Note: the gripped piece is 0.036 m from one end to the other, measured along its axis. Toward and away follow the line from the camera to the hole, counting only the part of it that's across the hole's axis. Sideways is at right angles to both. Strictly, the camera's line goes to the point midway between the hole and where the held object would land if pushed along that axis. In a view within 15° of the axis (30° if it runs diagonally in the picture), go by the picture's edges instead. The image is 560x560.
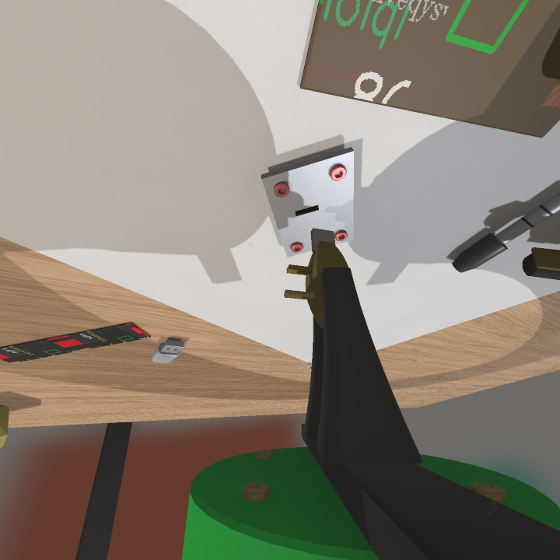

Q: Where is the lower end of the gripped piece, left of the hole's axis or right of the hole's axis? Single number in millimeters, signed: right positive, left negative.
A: 3
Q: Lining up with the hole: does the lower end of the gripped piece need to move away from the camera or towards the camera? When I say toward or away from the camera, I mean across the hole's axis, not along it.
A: towards
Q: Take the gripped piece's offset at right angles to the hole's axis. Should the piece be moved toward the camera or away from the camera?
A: toward the camera
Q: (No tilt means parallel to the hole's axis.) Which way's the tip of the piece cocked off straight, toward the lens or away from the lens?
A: Toward
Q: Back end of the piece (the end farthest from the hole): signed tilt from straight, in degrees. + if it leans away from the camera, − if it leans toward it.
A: 8°
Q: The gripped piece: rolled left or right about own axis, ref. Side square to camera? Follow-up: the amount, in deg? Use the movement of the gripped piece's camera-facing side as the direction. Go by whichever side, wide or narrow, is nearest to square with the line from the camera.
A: right, 26°
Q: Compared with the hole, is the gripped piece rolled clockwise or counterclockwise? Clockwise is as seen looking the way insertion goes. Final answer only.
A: clockwise
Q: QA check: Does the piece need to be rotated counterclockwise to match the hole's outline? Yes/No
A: Yes
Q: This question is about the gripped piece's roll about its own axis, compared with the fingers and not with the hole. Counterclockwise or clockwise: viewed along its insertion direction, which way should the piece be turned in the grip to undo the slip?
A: It should be turned counterclockwise in the grip.
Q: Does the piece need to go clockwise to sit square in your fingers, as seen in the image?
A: No
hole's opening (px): (307, 210)
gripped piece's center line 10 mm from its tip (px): (324, 254)
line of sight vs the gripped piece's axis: 54°
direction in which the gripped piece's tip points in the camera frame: [0.00, -0.90, 0.44]
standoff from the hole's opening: 9 mm
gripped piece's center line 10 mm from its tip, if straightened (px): (329, 250)
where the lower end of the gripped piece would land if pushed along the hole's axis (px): (316, 214)
